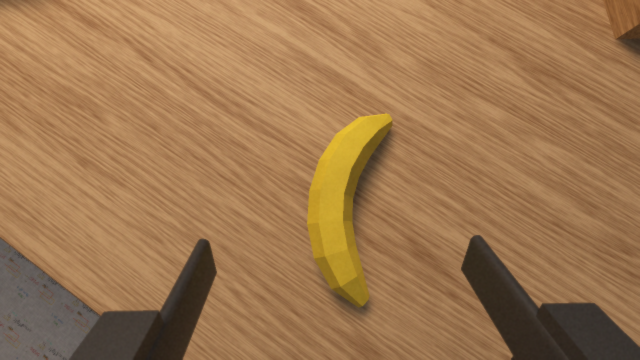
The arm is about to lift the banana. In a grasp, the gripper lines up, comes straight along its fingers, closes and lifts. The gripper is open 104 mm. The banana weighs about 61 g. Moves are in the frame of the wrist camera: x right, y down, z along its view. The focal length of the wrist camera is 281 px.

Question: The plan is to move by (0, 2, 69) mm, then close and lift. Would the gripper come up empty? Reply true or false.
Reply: false
